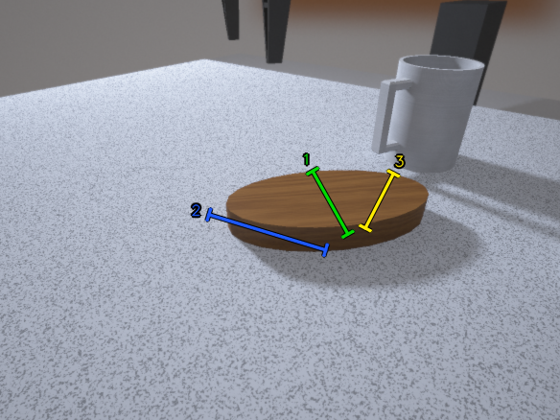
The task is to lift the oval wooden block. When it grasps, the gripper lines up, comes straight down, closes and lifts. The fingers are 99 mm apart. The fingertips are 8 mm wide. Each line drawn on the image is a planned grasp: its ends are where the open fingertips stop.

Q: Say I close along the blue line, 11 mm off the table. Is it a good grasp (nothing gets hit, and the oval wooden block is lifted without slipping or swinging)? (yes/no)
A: no
